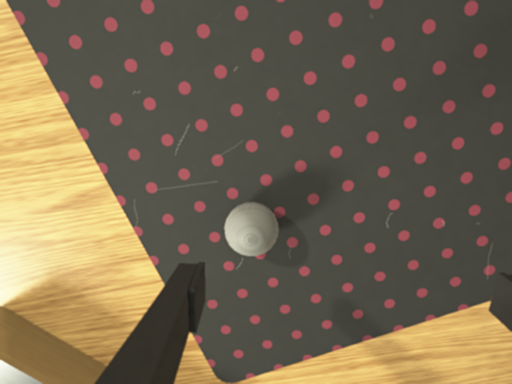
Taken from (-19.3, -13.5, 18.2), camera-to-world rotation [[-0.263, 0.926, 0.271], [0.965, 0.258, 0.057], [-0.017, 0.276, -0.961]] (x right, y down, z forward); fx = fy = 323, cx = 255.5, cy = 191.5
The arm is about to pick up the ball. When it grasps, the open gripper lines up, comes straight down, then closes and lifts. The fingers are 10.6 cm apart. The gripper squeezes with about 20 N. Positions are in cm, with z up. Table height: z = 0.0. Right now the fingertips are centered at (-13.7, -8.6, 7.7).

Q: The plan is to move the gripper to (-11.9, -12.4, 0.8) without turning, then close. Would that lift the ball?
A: Yes

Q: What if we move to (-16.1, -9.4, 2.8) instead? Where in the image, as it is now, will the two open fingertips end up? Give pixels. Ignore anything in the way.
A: (216, 183) and (431, 190)

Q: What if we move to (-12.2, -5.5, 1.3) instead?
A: (270, 257) and (454, 263)
